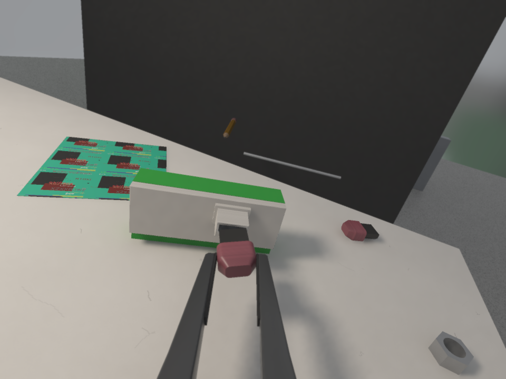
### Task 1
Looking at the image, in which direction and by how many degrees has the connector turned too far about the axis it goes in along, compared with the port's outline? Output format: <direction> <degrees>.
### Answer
counterclockwise 10
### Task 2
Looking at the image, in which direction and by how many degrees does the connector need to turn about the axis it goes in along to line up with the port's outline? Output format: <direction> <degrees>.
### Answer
clockwise 10
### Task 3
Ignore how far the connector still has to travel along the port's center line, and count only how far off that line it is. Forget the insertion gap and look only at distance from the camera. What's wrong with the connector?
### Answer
Too close to the camera.
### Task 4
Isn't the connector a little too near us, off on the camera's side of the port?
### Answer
Yes
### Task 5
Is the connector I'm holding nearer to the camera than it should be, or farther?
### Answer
It's nearer than it should be.
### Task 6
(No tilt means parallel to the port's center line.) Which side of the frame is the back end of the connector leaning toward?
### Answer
Right
